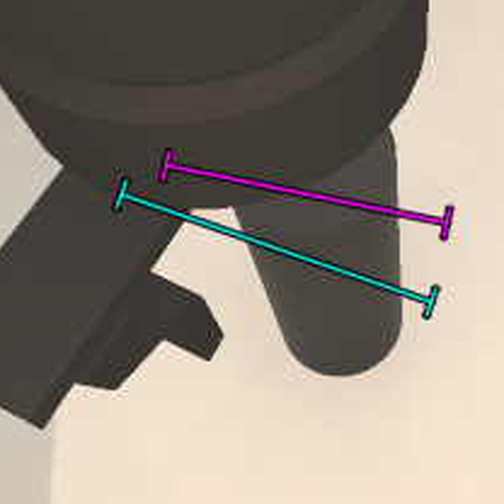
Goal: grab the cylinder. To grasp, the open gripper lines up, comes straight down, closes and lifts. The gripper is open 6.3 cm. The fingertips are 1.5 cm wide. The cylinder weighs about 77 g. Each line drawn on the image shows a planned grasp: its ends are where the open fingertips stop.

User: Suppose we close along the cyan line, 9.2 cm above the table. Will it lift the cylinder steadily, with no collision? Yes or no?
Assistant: No
